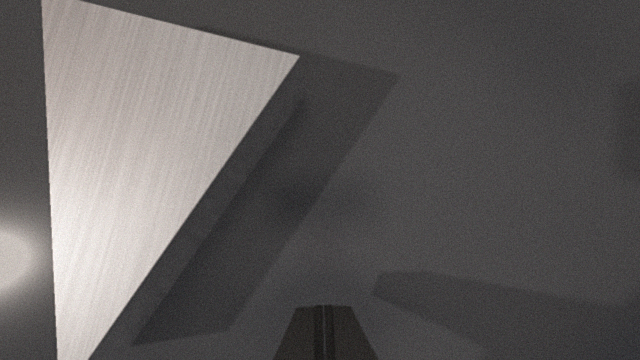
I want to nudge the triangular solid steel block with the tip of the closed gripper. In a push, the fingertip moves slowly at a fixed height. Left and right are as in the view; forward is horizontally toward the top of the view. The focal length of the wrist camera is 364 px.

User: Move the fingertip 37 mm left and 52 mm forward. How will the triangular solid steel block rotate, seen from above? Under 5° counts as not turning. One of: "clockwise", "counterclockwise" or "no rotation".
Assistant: counterclockwise

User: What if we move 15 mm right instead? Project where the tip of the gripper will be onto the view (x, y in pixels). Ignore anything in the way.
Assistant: (394, 314)

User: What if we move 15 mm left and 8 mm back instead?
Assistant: (250, 354)

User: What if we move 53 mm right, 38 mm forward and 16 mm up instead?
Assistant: (628, 117)
